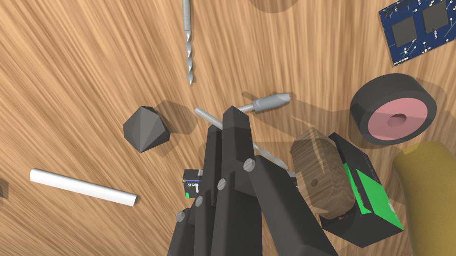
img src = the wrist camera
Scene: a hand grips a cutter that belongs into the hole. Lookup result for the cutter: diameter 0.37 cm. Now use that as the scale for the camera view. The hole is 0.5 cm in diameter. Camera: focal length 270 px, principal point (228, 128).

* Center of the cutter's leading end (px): (286, 167)
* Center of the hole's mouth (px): (314, 182)
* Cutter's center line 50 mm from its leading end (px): (210, 118)
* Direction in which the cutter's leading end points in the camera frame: [0.83, 0.53, 0.18]
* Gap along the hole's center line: 2.03 cm
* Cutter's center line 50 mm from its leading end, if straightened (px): (211, 124)
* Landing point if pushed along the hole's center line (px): (312, 182)

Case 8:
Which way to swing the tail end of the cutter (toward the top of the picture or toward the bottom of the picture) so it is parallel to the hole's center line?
Down

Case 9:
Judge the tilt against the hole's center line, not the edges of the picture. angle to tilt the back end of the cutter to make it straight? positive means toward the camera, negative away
+10.7°

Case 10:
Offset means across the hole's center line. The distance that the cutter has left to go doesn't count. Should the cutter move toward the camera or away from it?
toward

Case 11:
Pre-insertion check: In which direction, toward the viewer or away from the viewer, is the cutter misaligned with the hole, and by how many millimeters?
Away from the viewer, 1.7 mm
